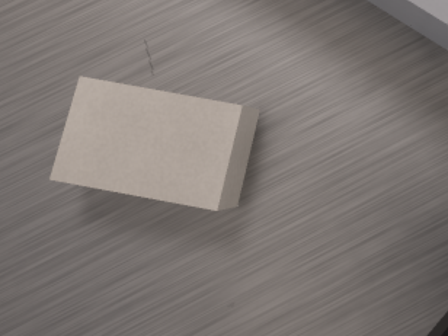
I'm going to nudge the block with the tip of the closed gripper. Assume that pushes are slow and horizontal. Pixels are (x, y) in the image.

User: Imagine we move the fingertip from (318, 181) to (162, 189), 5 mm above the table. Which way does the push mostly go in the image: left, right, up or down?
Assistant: left

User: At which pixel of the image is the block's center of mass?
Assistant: (160, 142)

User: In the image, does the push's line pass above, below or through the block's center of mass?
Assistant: Below it

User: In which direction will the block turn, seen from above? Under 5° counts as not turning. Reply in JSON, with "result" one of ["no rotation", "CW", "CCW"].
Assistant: {"result": "CW"}
